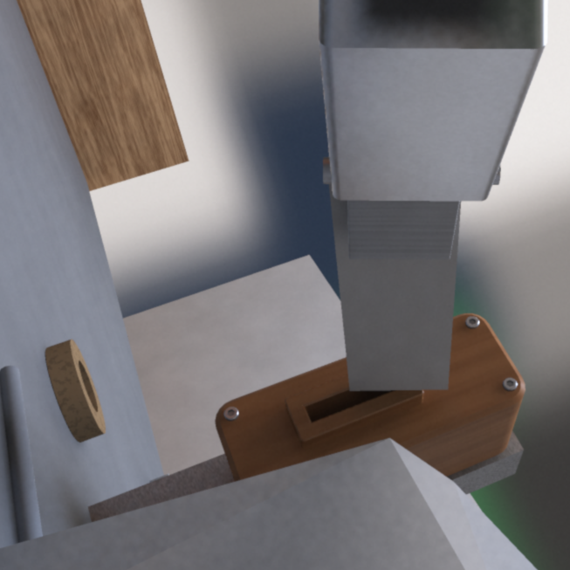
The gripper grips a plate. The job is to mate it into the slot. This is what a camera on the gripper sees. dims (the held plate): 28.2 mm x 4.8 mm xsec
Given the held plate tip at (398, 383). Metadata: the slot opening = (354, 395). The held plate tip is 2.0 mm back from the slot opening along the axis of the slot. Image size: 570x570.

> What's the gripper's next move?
Tilt the plate's back end 2 degrees right and 4 degrees towards the camera, pivoting on its tip. Twist it 24 degrees counterclockwise, as seen from its back end. Shift the plate 13 mm left and 3 mm towards the camera. Then push it straight in.
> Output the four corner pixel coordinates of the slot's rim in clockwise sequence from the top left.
(304, 405), (395, 370), (403, 385), (311, 421)
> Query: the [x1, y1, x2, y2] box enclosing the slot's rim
[304, 370, 403, 421]
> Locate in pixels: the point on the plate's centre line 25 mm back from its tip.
(397, 332)
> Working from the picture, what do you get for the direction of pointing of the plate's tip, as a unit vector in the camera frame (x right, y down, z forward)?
[0.05, 0.64, 0.77]
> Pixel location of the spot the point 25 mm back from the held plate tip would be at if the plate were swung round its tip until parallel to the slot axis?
(401, 338)
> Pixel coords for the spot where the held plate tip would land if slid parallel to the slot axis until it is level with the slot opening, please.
(398, 386)
